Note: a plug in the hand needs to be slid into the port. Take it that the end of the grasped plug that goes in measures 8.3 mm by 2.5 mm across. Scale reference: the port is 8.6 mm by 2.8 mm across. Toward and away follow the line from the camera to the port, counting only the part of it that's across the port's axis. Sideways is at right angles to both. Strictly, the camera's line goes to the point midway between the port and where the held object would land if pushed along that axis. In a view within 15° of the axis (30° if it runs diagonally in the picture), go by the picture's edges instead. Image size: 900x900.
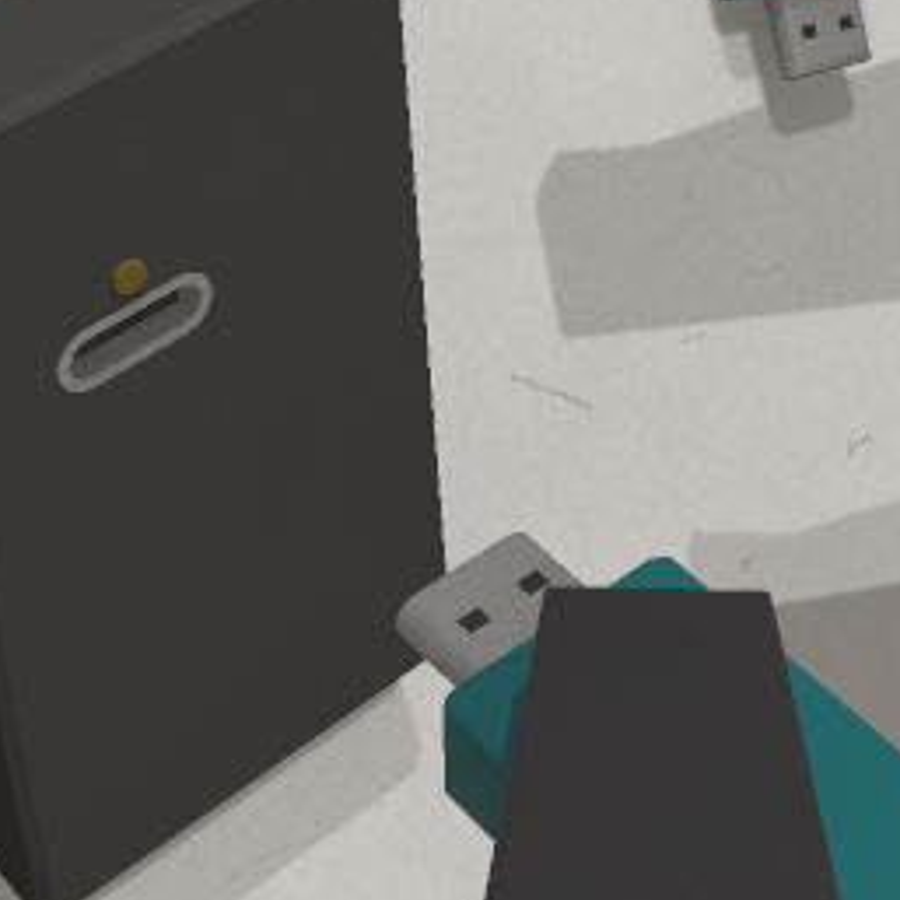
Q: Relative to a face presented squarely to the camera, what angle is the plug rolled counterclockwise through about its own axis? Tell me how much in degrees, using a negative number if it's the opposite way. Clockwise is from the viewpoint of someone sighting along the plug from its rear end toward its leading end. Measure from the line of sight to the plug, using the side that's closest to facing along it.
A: -30.5

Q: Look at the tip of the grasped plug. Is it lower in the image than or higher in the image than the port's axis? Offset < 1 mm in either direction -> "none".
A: higher

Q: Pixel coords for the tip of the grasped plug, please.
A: [460, 580]

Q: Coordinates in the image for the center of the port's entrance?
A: [136, 331]

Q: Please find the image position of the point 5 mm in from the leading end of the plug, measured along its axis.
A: [526, 640]

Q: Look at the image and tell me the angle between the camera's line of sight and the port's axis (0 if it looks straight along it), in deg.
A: 49.3

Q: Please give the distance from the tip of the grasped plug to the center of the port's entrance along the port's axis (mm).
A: 26.5

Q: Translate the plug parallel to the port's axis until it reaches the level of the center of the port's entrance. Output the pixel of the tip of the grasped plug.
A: [157, 301]

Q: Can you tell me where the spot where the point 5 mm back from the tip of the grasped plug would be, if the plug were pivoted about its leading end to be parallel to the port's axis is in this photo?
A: [526, 640]
